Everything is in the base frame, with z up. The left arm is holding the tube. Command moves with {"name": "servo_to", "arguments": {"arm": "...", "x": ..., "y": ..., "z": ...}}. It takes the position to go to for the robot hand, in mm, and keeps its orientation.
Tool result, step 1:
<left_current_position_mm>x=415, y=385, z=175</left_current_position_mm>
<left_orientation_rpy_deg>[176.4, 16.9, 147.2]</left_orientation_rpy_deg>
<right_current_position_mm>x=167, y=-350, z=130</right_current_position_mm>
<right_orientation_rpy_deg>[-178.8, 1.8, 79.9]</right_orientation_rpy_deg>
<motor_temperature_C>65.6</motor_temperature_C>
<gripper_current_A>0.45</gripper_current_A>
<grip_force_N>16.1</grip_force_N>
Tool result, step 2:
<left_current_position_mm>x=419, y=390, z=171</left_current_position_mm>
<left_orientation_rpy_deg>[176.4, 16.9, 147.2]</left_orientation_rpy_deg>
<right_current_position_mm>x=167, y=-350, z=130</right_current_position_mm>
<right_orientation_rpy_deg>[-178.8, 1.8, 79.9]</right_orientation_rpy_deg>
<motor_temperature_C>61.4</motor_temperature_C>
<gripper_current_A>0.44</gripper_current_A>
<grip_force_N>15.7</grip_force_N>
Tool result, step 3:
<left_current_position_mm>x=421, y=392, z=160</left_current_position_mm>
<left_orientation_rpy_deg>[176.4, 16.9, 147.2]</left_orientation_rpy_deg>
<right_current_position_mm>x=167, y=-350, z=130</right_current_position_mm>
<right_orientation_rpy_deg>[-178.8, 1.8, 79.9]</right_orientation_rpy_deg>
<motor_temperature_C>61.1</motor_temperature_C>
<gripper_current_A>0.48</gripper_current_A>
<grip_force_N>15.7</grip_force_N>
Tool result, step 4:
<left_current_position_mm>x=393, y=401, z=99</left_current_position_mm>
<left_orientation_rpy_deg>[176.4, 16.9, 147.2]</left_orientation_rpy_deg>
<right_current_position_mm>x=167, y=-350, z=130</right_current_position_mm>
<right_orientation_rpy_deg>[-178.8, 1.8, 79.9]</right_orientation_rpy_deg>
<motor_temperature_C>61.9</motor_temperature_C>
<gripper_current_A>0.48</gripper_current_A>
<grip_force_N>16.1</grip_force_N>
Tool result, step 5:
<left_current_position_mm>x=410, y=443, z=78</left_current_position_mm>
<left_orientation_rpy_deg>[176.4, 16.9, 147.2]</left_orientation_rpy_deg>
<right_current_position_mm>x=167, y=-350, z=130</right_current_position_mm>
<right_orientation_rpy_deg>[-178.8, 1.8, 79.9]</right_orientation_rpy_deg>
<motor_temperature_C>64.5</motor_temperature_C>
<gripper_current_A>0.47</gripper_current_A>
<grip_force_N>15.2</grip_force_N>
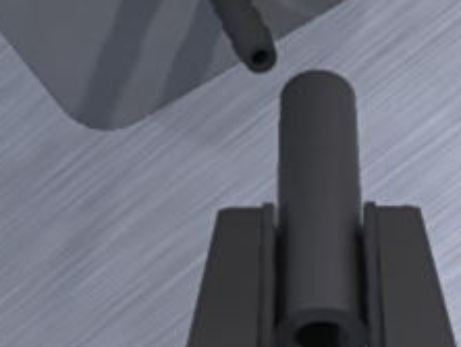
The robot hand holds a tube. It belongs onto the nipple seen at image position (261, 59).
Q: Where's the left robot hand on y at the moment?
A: 443

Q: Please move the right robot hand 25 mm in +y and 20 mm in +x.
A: {"name": "servo_to", "arguments": {"arm": "right", "x": 187, "y": -325, "z": 130}}

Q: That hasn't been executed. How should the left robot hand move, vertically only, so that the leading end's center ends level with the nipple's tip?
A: {"name": "servo_to", "arguments": {"arm": "left", "x": 410, "y": 443, "z": 72}}
